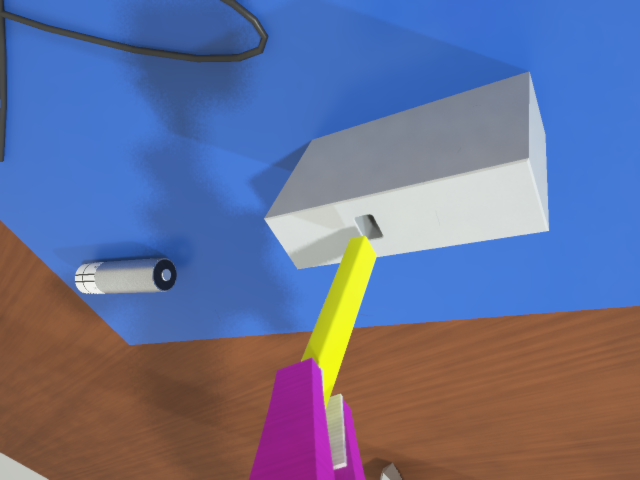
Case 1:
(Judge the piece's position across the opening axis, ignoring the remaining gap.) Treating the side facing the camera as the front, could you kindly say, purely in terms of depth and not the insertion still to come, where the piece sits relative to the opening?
Behind it
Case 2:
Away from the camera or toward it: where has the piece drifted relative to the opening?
Away from it
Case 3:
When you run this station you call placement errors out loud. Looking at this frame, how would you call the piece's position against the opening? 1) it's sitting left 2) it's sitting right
2
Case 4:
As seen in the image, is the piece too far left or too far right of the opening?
Too far right
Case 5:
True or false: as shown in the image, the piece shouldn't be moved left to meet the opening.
False
